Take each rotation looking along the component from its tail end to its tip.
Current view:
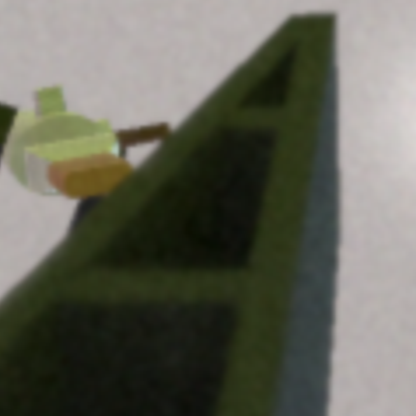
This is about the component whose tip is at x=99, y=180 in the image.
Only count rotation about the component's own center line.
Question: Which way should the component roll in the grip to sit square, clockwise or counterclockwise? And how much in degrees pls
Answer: counterclockwise, 26 degrees

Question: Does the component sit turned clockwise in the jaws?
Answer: yes
